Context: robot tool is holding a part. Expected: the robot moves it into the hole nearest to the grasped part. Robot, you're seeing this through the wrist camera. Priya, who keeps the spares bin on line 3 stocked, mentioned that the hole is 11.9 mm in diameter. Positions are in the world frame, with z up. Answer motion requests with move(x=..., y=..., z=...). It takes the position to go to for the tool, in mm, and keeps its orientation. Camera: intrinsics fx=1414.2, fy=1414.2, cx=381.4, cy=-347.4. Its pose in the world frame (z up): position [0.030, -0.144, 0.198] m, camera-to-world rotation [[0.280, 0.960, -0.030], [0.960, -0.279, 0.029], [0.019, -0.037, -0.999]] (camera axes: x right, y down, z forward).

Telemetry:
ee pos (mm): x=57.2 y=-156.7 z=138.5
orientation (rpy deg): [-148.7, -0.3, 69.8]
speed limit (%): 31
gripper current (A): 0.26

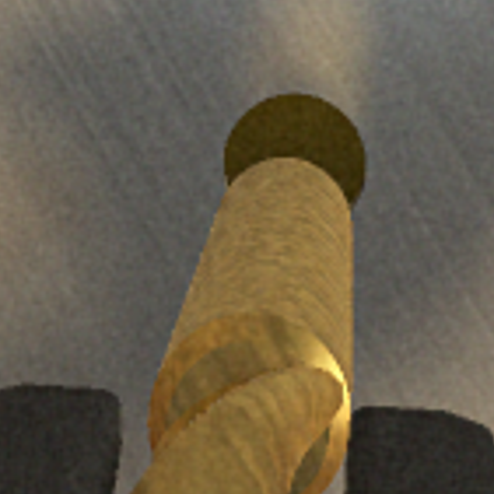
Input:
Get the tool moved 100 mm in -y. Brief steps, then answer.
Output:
Now at x=57.2 y=-156.7 z=138.5
Move by x=0.0 y=-100.0 z=0.0
x: 57.2 + 0.0 = 57.2
y: -156.7 - 100.0 = -256.7
z: 138.5 + 0.0 = 138.5
So: move(x=57.2, y=-256.7, z=138.5)
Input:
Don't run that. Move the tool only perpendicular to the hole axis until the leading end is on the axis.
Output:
move(x=56.6, y=-156.2, z=138.5)
